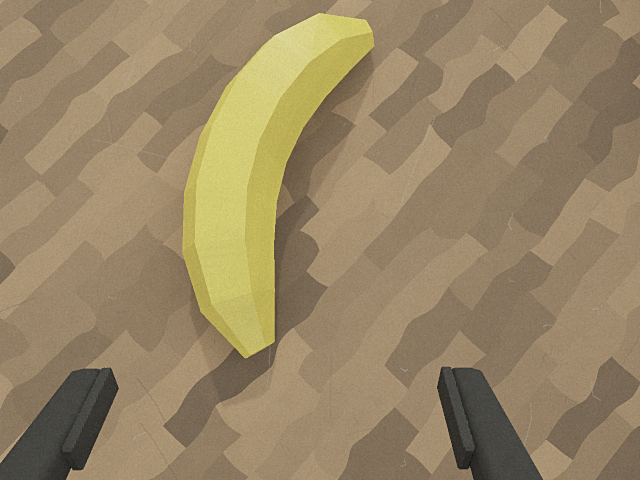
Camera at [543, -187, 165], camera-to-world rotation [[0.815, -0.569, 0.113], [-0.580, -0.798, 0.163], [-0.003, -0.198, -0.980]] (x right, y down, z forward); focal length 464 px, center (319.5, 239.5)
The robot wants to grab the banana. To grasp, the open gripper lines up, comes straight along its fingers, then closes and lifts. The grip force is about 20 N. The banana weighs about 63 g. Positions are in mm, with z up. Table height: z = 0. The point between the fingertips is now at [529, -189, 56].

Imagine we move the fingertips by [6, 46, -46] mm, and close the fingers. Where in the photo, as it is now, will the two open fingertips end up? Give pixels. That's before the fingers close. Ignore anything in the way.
[121, 240] and [335, 239]

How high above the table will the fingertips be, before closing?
9 mm

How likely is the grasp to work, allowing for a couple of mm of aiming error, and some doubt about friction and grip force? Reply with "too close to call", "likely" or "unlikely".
likely

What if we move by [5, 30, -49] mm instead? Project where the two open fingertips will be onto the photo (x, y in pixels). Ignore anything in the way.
[146, 280] and [359, 279]

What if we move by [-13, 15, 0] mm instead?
[33, 357] and [352, 356]
